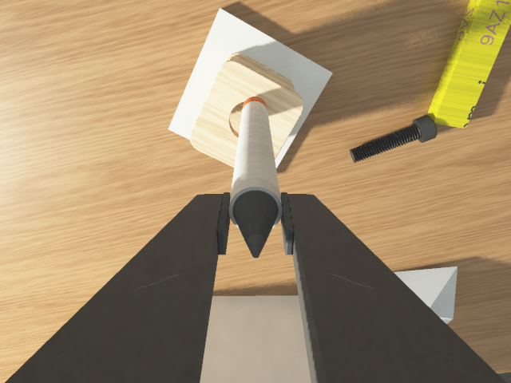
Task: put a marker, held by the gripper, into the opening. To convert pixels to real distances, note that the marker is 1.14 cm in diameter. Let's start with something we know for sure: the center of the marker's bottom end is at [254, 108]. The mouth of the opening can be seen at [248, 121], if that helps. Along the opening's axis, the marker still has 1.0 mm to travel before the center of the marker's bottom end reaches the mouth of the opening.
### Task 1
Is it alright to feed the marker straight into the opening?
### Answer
Not yet. Shift the marker 2.9 mm left and 6.4 mm down in the image. Then guide it straight in.
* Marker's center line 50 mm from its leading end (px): [255, 140]
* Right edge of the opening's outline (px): [268, 121]
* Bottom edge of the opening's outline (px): [248, 140]
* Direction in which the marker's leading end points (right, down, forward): [0.00, -0.43, 0.90]
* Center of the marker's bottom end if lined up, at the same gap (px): [248, 121]
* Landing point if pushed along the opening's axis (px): [254, 108]
